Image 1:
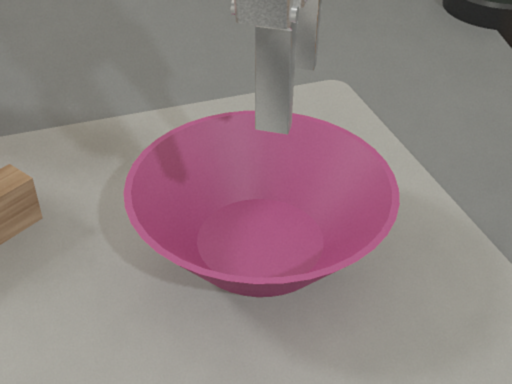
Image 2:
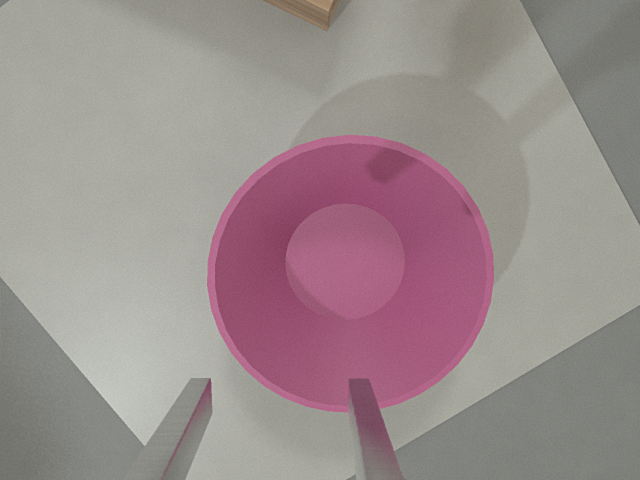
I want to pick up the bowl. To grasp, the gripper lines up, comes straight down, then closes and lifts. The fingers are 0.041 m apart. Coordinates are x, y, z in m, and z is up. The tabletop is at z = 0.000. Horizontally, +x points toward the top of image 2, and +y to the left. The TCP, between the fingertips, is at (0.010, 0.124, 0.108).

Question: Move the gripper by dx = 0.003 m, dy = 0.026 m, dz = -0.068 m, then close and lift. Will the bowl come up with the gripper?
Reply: No

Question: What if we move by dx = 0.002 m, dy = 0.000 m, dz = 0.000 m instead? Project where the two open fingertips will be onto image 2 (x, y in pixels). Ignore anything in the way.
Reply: (211, 391) and (348, 391)
